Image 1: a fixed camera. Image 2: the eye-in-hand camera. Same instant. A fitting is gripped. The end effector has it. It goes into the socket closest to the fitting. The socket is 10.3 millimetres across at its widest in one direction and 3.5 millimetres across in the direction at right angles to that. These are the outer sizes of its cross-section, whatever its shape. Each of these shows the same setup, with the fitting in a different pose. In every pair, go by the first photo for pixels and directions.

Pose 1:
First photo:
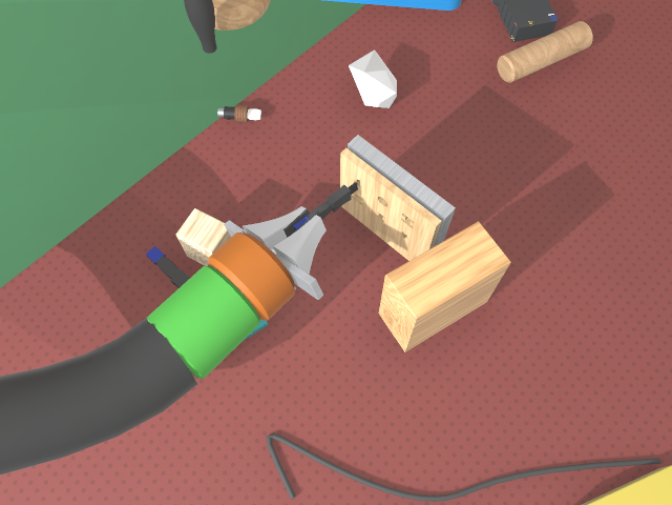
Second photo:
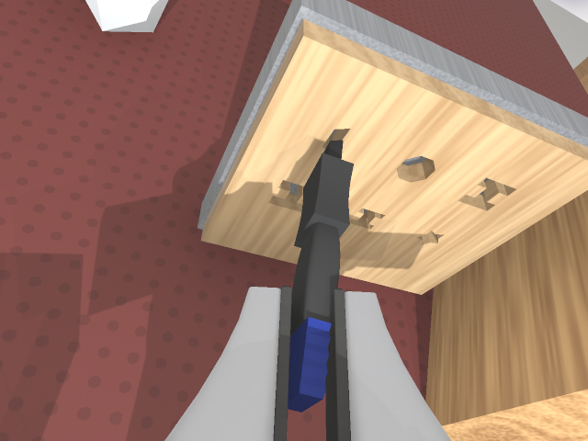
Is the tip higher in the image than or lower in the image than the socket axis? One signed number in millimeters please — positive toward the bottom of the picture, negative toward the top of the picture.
+0.6

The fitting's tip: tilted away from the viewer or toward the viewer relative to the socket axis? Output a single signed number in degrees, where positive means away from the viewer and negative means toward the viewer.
-3

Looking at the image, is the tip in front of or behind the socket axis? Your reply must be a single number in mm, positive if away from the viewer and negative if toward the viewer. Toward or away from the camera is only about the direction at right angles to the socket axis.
+1.8

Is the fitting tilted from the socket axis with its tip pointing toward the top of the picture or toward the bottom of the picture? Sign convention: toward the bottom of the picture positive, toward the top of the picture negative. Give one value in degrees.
+6

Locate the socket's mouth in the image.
(358, 182)

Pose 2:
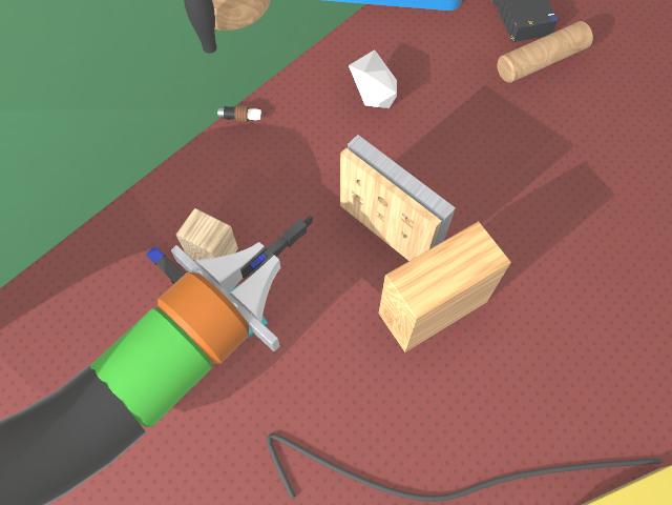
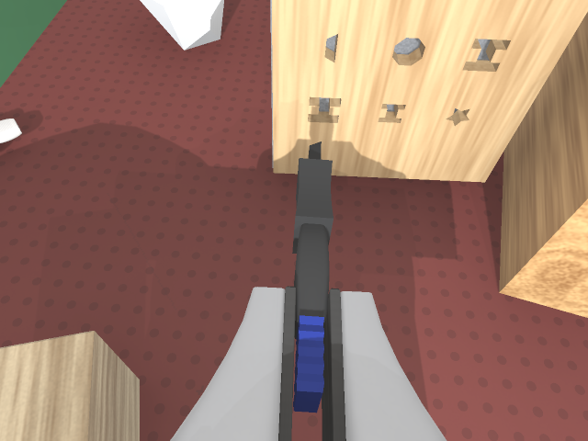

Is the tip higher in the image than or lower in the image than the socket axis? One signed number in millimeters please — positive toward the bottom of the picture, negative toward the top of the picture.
-5.0

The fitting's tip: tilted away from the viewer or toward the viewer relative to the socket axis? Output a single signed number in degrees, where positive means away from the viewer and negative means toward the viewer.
+4

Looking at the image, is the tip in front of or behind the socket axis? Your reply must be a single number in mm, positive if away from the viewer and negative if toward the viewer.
+2.1

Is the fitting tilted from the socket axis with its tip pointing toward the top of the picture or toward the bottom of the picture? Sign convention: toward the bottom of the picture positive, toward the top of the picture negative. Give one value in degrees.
+3

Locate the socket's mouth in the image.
(358, 182)

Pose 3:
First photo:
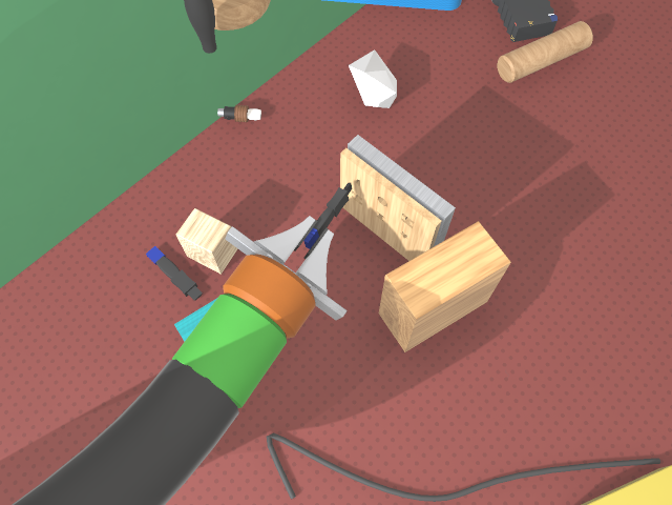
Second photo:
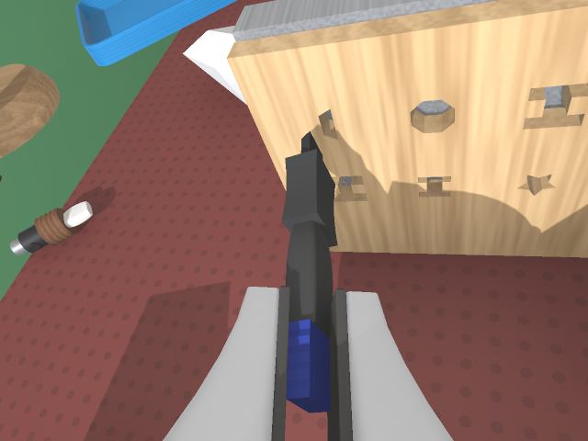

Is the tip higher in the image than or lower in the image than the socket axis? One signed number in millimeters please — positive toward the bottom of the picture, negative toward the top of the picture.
-3.0

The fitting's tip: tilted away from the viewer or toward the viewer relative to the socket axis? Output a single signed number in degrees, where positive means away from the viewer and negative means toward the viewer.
+3

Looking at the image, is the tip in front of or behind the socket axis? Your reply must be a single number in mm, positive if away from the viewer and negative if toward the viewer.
+2.2

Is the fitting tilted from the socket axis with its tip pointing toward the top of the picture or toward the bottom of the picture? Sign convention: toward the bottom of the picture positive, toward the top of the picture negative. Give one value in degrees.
-9

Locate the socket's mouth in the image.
(358, 182)

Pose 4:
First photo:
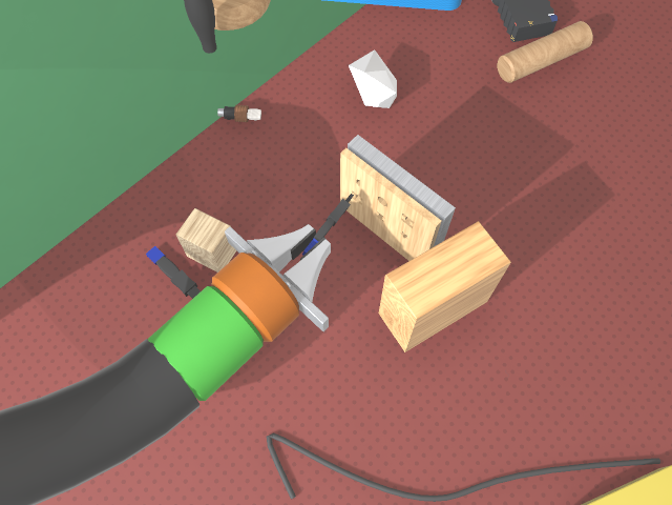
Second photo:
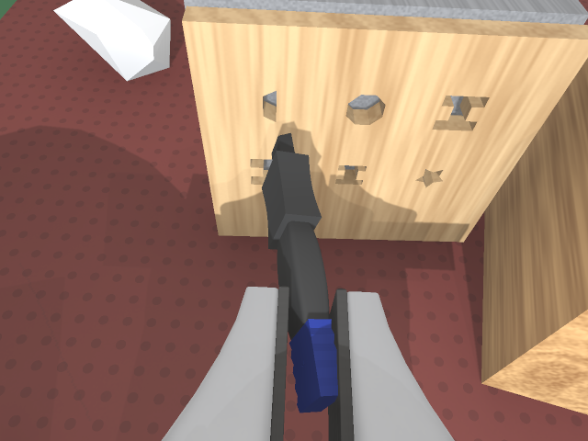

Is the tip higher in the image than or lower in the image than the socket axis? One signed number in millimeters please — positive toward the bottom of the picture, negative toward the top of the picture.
+3.7

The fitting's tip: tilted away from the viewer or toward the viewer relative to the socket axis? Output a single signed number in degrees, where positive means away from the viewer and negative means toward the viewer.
+3

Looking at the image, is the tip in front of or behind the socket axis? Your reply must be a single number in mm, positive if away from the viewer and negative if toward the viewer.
+1.4

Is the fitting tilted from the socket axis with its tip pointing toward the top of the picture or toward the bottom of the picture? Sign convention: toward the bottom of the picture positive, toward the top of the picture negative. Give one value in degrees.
-7

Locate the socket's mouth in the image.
(358, 182)

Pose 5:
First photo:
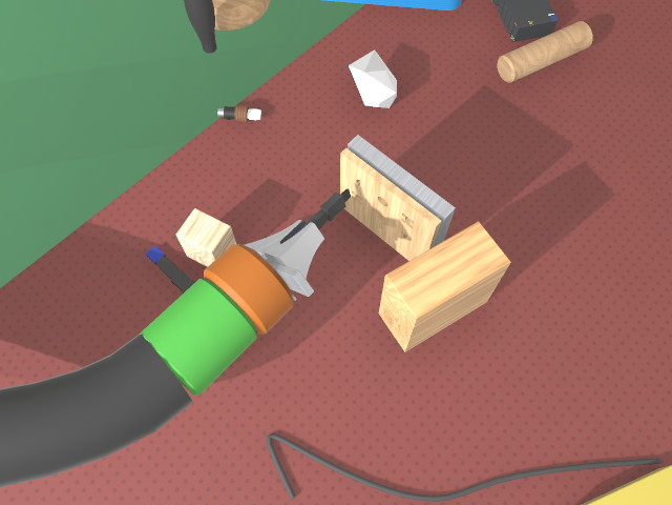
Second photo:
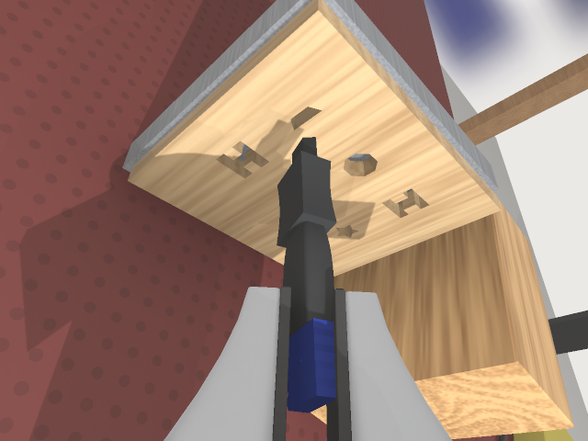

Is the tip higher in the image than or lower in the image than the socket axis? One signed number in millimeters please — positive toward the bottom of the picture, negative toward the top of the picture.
0.0

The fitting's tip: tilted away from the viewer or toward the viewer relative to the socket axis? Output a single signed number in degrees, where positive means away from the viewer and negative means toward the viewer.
+3

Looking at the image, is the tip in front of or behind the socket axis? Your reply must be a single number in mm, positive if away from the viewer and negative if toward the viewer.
0.0

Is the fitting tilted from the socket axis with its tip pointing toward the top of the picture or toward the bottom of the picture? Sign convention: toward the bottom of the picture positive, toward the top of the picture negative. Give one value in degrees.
0

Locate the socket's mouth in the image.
(358, 182)

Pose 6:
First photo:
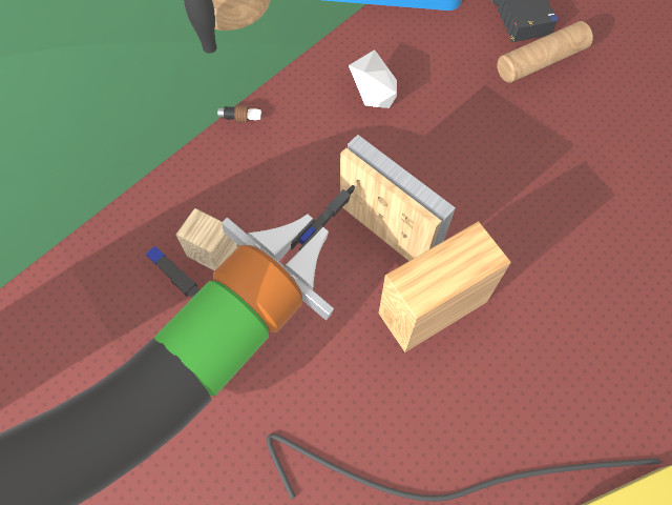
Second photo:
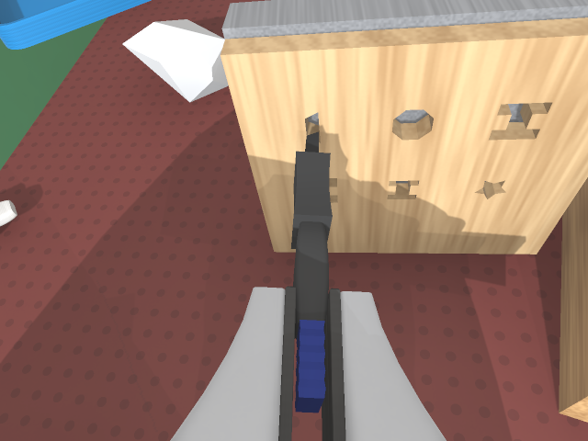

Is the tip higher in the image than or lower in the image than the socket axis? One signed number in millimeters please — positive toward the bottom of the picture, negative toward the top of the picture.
0.0

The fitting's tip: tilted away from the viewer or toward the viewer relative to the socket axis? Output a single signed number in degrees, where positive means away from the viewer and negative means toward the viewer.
+1

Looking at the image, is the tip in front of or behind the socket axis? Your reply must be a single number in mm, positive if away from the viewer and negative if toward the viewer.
0.0

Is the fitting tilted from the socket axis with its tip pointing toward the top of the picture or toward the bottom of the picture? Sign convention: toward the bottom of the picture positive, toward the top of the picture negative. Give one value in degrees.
-3

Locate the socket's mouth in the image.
(358, 182)
